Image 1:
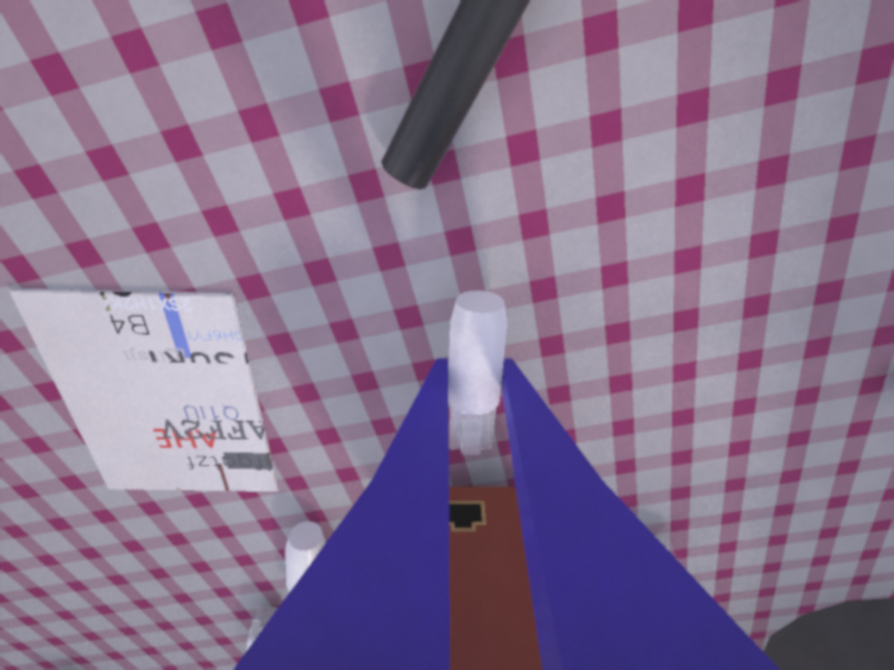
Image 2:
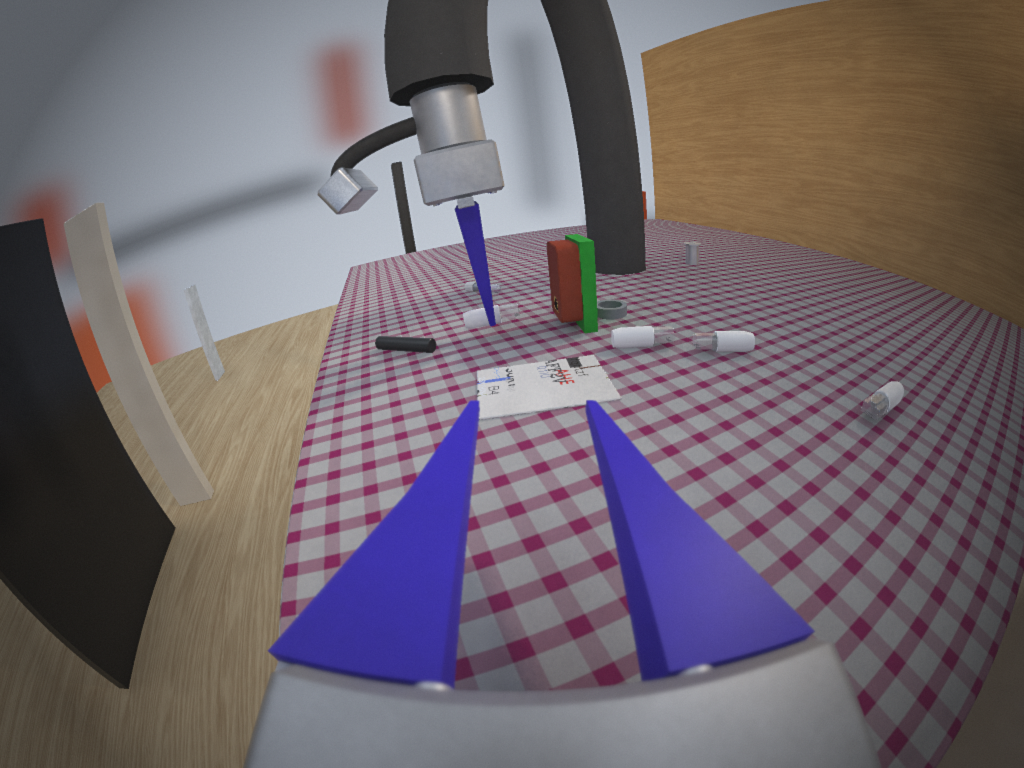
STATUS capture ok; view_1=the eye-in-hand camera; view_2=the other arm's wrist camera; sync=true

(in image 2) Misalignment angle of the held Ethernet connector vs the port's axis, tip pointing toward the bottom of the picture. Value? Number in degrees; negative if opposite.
-3
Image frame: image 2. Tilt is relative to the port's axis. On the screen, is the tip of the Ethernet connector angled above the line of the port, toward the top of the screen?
Yes
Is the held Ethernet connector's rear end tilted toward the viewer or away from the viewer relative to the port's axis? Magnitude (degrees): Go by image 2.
2 degrees away
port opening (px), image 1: x=462, y=512
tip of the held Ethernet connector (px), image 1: x=470, y=441
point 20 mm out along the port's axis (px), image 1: x=464, y=468
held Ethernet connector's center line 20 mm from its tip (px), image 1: x=474, y=383
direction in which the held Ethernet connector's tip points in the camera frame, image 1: [-0.03, 0.86, 0.50]
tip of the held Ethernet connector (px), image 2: x=518, y=310
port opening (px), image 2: x=556, y=304
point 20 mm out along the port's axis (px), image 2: x=531, y=308
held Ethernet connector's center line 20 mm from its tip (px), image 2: x=494, y=315
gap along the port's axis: 30 mm
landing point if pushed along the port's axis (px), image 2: x=555, y=305
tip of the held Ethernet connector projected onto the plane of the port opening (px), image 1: x=466, y=510
